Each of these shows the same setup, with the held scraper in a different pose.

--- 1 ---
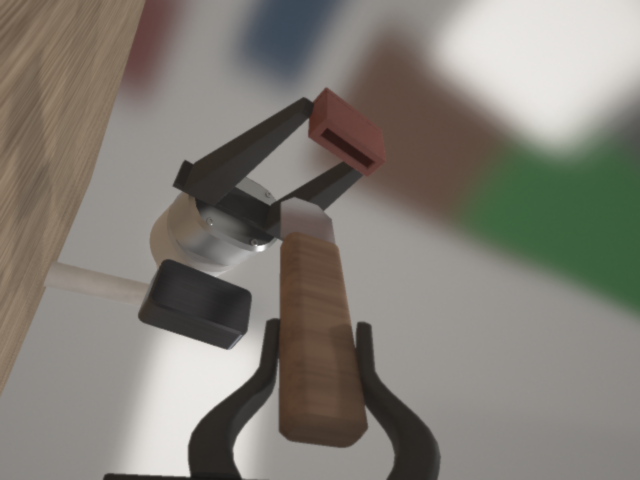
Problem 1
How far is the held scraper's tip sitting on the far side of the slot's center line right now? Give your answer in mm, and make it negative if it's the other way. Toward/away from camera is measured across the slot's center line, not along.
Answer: 19.8
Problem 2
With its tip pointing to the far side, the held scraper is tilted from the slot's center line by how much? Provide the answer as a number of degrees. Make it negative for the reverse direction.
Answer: 10
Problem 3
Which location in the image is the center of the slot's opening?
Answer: [348, 149]

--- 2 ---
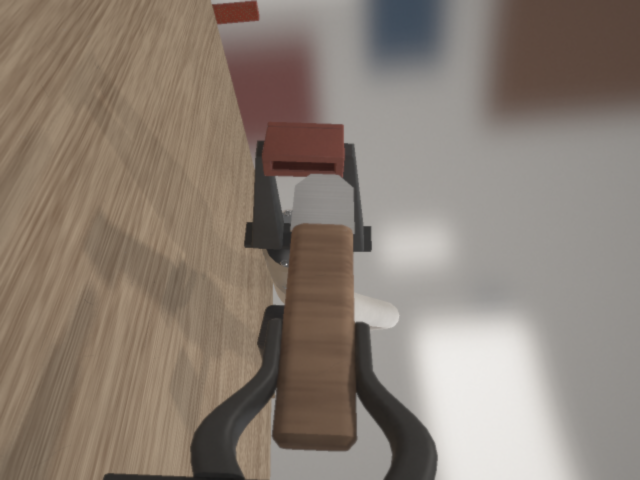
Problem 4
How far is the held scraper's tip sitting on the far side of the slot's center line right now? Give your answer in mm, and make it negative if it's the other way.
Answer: -3.0
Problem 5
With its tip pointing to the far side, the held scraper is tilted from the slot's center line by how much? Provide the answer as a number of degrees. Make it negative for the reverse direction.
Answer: -1
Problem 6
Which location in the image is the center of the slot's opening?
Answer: [303, 167]

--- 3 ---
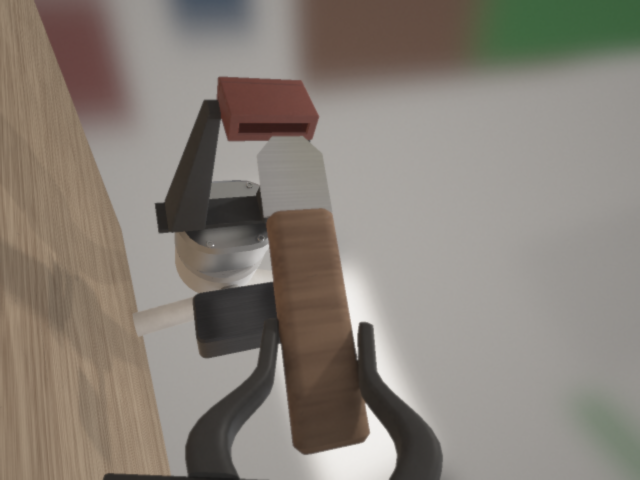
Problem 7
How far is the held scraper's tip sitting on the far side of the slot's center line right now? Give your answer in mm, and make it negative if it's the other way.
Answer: -4.1
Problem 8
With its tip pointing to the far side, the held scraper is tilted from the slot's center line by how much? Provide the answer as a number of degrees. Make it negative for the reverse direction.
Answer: -13
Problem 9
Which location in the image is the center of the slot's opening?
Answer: [274, 128]

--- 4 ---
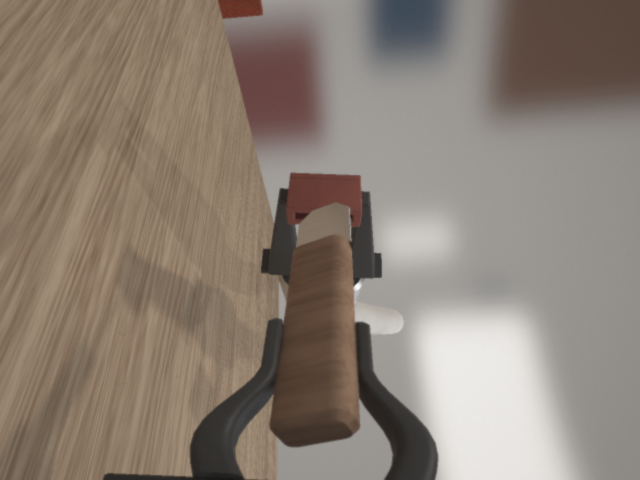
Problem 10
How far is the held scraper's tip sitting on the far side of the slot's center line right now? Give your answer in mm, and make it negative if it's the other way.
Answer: -9.6
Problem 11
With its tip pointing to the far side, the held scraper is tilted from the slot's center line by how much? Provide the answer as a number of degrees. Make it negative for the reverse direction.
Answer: 15
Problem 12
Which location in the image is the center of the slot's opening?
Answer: [323, 217]

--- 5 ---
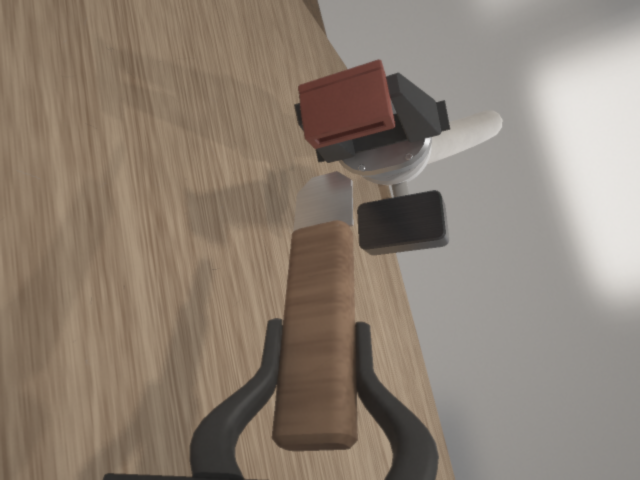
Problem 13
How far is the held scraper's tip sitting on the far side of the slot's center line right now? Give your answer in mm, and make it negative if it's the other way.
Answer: 8.4
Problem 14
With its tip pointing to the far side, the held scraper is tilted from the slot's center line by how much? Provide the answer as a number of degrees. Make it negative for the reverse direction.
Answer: 28
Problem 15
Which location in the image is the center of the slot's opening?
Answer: [349, 133]
